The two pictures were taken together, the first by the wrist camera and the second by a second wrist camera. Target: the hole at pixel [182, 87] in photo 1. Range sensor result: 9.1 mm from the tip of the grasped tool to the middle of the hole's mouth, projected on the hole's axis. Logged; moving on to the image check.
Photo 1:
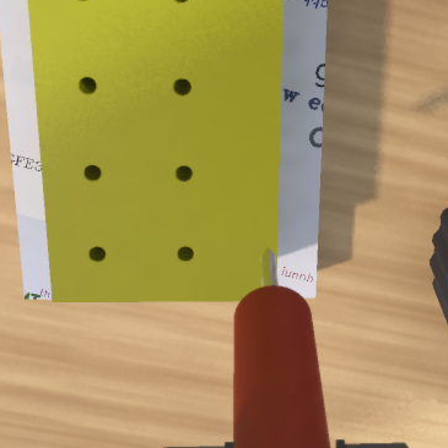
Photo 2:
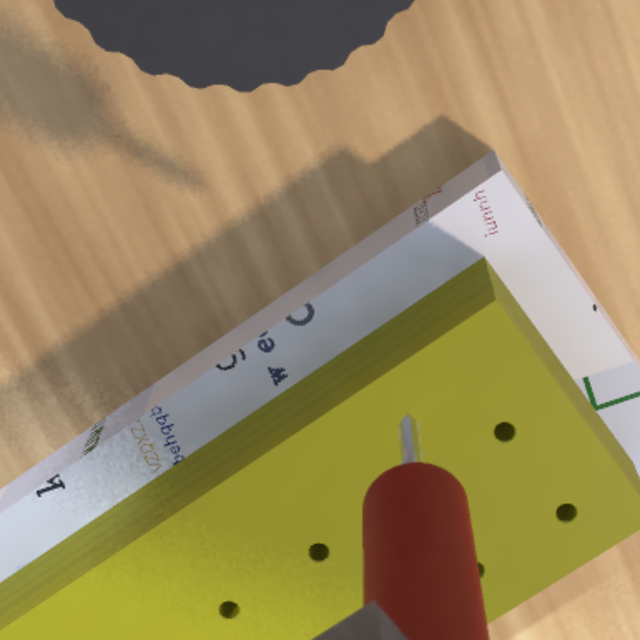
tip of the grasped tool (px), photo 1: x=267, y=248
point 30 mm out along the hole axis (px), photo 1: x=170, y=161
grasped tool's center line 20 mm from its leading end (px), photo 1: x=272, y=317
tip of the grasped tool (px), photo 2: x=407, y=414
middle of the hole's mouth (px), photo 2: x=318, y=552
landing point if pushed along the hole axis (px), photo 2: x=404, y=379
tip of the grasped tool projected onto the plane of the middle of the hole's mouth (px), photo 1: x=266, y=222
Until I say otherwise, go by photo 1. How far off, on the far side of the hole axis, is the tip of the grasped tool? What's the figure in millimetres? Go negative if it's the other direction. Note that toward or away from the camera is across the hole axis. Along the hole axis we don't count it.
+20.9
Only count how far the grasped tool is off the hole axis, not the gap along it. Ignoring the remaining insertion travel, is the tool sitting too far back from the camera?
Yes.
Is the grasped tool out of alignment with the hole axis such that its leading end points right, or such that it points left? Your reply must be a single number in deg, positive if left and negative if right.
0
